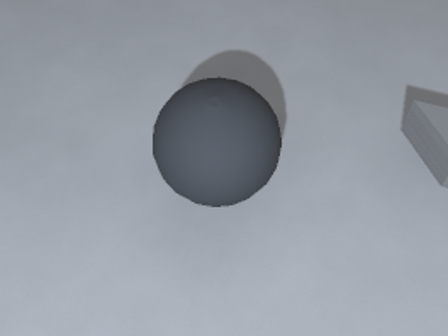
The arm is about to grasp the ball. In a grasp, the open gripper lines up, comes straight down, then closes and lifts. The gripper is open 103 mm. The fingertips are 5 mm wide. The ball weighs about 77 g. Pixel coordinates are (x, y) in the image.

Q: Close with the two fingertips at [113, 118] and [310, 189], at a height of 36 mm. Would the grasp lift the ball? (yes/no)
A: yes
